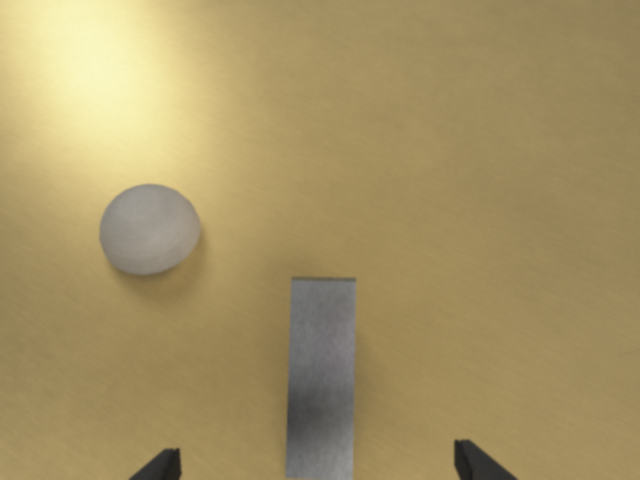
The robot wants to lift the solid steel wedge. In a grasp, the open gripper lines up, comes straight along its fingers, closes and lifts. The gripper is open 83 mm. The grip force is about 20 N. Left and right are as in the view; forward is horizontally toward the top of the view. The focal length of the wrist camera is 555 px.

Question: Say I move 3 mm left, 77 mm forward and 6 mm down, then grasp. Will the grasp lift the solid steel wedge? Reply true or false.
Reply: false
